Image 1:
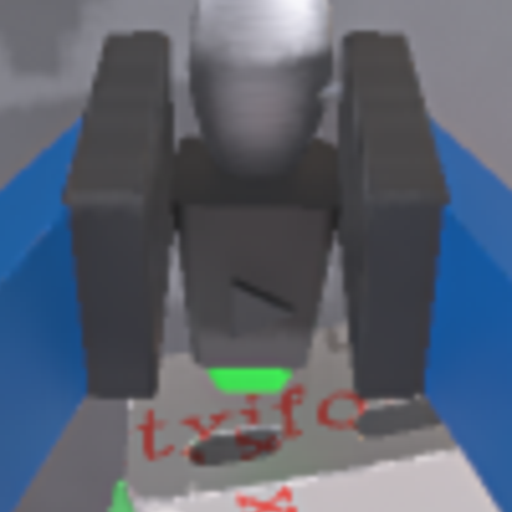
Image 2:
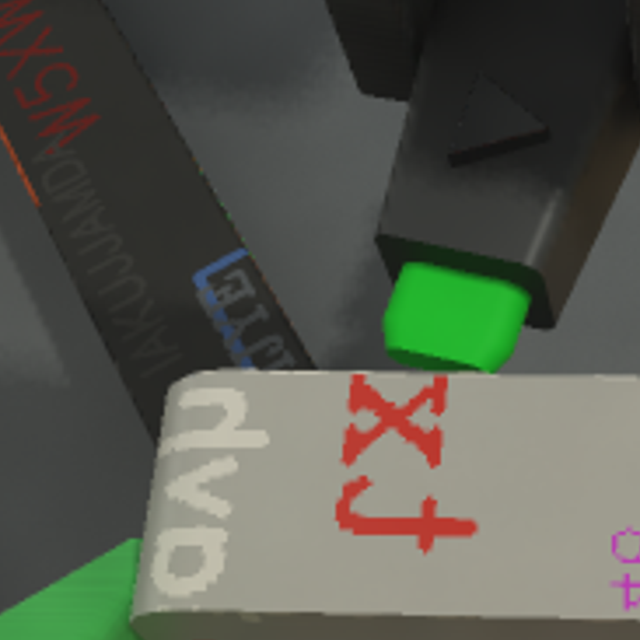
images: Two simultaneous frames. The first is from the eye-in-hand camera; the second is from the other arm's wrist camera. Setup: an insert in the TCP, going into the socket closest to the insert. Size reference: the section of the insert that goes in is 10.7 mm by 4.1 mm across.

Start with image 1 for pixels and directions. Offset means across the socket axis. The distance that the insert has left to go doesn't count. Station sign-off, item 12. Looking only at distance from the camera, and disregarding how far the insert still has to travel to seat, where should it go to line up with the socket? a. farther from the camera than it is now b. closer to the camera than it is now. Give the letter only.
b
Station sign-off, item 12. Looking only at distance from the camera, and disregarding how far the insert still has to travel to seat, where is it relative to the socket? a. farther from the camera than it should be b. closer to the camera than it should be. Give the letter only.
a
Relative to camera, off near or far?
Far
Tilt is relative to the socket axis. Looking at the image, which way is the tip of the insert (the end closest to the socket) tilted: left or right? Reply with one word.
left
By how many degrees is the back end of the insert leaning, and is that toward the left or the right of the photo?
13.3°, toward the right.
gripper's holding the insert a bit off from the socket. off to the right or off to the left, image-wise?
to the right
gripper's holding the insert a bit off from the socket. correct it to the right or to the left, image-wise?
to the left
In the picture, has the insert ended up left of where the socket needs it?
No
